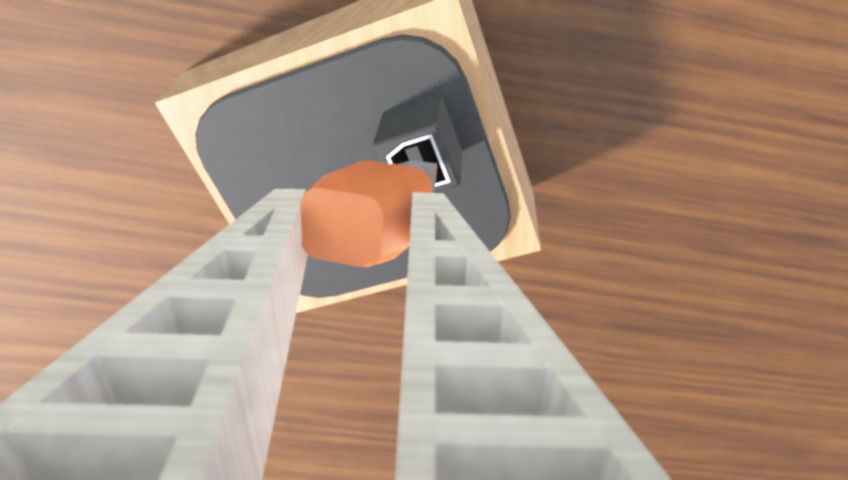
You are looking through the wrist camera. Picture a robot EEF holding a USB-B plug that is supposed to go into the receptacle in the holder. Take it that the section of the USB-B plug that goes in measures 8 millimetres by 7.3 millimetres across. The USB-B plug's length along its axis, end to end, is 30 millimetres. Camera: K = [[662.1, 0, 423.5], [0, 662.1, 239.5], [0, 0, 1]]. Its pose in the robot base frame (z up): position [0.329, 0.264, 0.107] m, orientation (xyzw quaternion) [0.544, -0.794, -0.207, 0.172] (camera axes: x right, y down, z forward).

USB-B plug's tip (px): (414, 184)
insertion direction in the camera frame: [0.07, -0.55, 0.83]
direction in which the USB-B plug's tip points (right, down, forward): [0.30, -0.26, 0.92]
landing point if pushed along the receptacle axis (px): (417, 166)
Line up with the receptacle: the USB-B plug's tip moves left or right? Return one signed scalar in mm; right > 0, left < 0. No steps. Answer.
-0.1
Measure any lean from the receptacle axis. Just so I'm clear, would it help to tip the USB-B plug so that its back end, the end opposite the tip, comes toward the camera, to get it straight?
No
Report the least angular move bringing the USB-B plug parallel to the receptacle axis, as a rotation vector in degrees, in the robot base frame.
[7, -21, 3]
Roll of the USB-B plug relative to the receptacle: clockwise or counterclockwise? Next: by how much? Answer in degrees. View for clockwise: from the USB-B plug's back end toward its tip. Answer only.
clockwise, 22°
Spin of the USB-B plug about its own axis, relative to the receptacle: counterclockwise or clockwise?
clockwise
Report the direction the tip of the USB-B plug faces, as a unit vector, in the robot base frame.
[-0.36, -0.23, -0.91]
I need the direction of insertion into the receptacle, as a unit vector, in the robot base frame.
[0.00, -0.13, -0.99]
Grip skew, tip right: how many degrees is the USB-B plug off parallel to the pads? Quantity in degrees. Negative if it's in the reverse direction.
17
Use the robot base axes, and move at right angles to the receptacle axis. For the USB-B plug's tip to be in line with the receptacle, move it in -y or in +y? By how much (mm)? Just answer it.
0.0 mm
